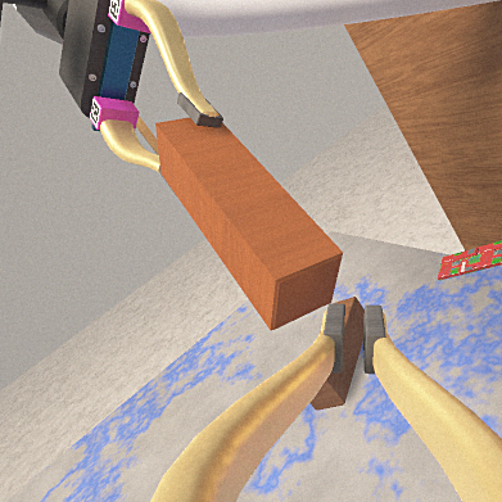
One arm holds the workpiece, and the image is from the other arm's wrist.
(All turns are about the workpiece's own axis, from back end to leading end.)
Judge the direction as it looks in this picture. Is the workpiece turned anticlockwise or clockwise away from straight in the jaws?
anticlockwise
